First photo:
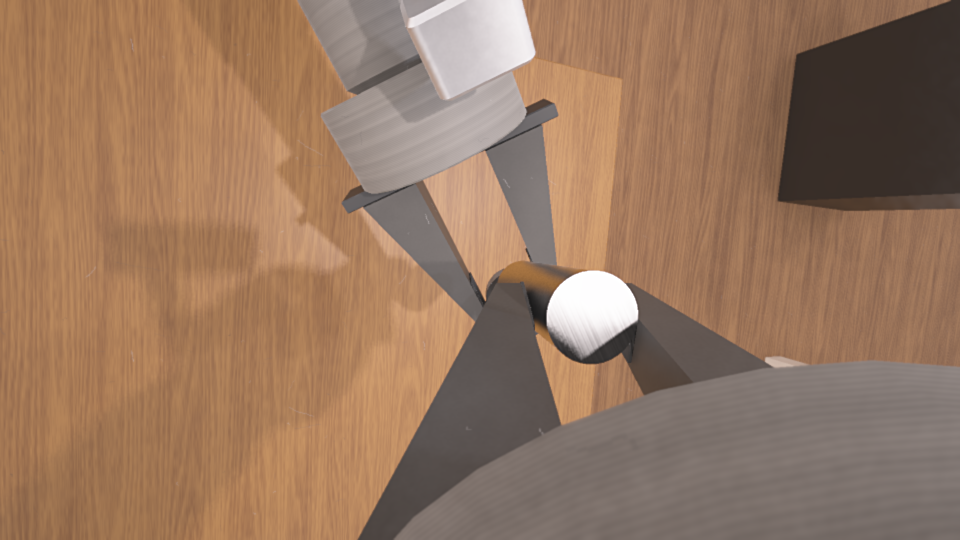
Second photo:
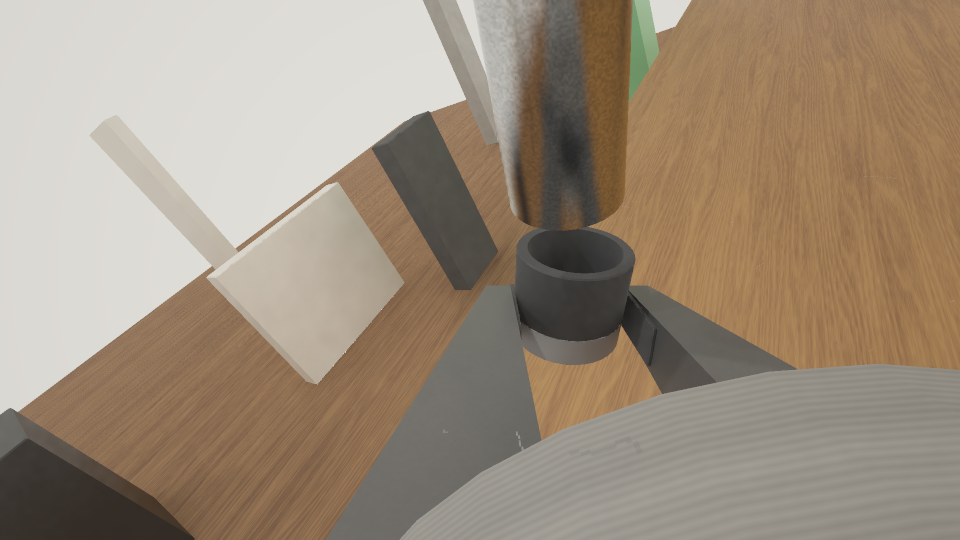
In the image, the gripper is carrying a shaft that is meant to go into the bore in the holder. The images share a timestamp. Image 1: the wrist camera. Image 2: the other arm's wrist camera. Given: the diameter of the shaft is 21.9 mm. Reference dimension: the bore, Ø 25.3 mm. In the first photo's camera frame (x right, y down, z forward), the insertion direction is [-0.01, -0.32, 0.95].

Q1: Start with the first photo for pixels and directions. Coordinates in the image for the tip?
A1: [522, 286]

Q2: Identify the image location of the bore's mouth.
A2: [518, 313]

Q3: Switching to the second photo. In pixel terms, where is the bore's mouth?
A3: [574, 248]

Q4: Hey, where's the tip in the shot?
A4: [565, 194]

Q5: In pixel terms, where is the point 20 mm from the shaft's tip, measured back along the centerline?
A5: [558, 92]

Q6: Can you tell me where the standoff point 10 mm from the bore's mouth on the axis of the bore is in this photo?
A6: [579, 214]

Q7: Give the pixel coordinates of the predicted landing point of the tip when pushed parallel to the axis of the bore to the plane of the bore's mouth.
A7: [554, 294]

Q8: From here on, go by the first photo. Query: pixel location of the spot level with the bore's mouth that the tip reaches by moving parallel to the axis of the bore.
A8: [517, 268]

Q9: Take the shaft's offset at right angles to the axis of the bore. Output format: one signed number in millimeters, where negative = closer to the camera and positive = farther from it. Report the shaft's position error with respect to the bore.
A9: -22.8

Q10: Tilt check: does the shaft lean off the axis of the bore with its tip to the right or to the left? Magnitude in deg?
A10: 9° left

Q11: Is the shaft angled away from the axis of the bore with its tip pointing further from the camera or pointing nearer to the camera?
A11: further

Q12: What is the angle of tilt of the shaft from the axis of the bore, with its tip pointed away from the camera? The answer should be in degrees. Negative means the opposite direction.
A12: +14
